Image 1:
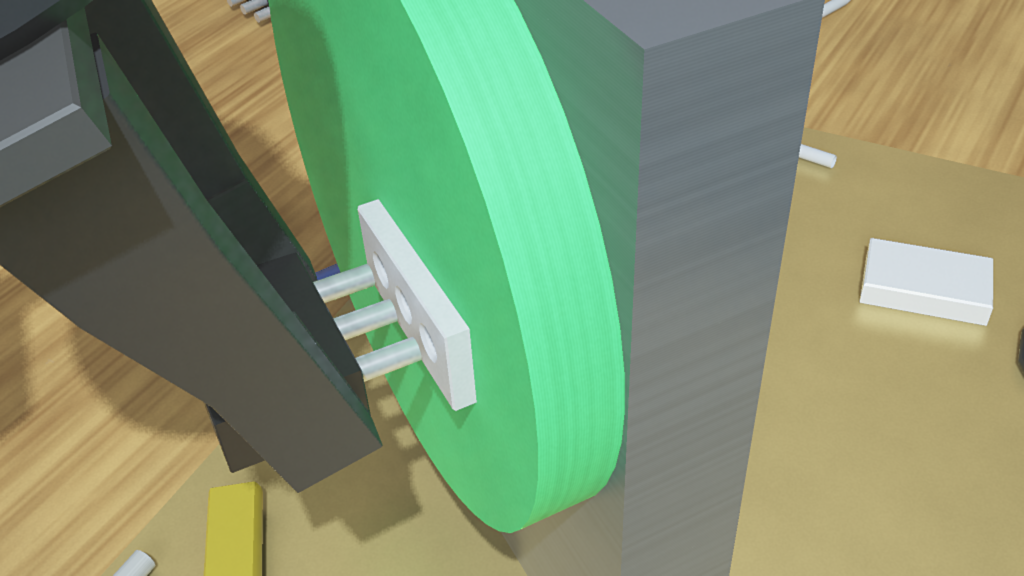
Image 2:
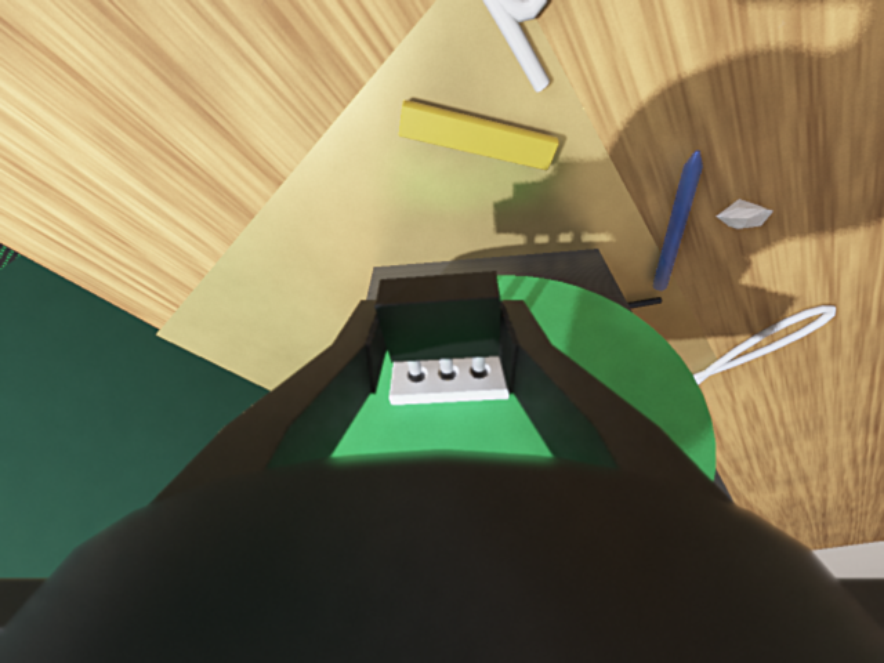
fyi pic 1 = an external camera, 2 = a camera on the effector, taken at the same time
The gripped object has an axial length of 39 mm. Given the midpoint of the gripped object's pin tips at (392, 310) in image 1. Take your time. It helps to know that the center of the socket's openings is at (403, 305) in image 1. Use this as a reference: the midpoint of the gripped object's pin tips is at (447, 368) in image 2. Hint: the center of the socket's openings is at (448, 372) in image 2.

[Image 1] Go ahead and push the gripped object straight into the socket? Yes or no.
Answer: Yes. It's lined up and straight, so push it straight in.
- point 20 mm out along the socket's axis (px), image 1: (306, 340)
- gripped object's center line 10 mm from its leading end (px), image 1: (344, 327)
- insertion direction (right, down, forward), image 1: [0.89, -0.33, 0.32]
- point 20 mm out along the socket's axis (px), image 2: (443, 336)
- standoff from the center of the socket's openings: 2 mm
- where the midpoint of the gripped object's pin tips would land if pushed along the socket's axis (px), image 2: (447, 372)
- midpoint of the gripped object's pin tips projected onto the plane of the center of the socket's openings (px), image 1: (403, 306)
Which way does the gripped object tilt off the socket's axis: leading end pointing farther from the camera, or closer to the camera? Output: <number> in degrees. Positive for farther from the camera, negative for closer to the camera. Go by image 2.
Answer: 0
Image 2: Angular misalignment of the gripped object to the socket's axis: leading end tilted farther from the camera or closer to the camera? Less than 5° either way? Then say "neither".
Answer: neither
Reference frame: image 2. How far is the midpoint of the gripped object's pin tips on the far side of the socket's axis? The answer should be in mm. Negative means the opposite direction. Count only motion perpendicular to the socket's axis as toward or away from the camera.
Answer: 0
